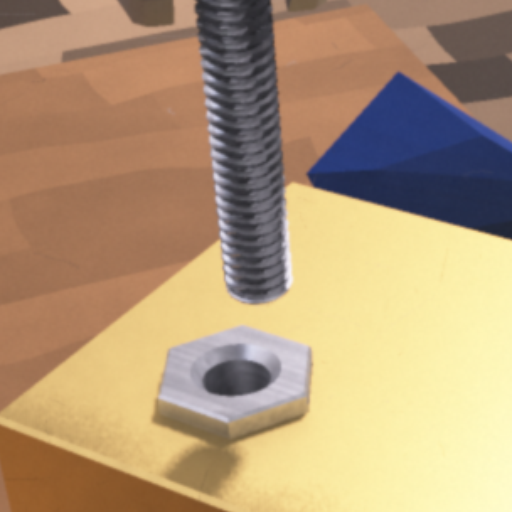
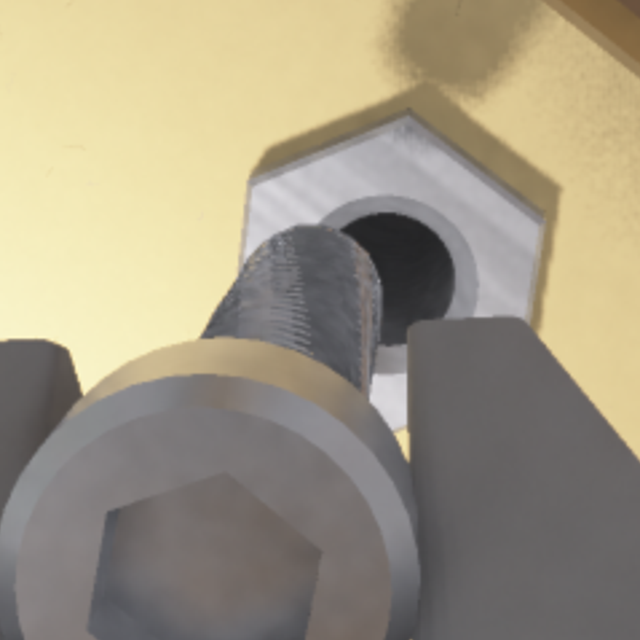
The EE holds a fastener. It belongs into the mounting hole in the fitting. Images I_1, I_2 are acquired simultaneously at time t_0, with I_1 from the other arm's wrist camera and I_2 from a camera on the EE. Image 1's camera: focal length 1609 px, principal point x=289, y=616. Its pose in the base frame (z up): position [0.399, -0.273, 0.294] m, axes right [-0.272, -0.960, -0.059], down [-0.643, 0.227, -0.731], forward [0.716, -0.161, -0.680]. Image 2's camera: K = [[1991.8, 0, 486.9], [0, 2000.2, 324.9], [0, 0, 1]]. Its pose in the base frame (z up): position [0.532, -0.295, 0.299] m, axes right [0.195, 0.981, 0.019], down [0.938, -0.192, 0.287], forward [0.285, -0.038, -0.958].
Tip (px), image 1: x=258, y=285
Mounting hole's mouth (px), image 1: x=235, y=369
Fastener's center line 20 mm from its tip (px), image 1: x=245, y=135
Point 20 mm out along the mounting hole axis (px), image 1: x=221, y=224
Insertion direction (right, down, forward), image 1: [0.06, 0.73, 0.68]
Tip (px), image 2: x=310, y=295
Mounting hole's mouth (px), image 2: x=385, y=286
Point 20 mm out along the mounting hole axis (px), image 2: x=374, y=390
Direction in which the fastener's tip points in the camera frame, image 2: [-0.03, -0.18, 0.98]
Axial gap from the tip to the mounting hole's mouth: 13 mm
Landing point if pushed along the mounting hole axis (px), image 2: x=325, y=235
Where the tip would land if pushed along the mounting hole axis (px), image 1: x=266, y=381

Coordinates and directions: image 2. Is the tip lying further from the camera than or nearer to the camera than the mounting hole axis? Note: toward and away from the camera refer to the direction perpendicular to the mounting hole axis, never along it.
Nearer

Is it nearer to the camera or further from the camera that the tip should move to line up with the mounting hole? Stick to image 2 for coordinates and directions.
Further

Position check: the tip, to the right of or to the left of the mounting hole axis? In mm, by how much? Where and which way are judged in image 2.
Left, 4 mm

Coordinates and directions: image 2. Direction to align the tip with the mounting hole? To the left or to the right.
Right

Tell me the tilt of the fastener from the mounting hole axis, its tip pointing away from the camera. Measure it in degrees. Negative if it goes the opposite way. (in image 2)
6

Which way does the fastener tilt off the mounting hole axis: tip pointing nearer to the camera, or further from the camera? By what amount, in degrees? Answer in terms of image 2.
Further, 6°
